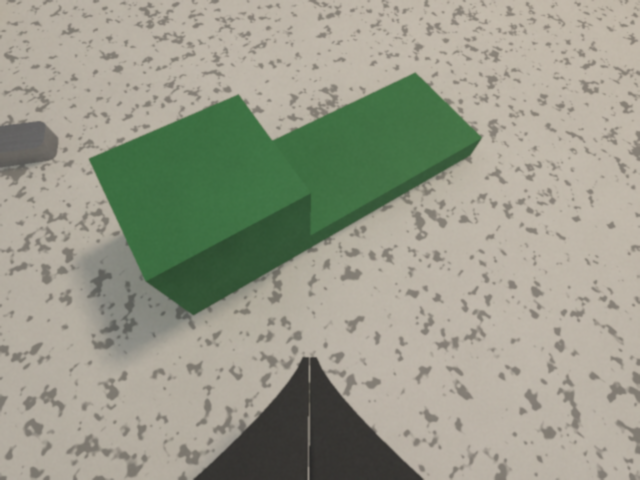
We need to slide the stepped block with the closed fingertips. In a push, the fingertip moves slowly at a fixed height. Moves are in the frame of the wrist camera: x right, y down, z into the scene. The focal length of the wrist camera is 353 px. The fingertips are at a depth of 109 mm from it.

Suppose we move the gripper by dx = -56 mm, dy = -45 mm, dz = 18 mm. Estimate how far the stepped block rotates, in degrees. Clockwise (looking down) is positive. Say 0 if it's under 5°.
15

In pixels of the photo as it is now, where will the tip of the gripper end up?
[154, 220]

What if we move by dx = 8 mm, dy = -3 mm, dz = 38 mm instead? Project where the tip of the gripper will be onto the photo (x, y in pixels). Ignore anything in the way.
[331, 324]

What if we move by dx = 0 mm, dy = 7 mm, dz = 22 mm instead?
[311, 360]

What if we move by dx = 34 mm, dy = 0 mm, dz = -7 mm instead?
[426, 371]
